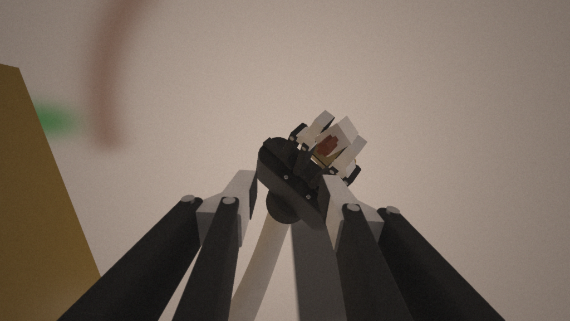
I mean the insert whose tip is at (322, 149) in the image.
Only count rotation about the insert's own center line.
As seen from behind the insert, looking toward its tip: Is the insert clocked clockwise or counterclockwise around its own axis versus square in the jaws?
counterclockwise
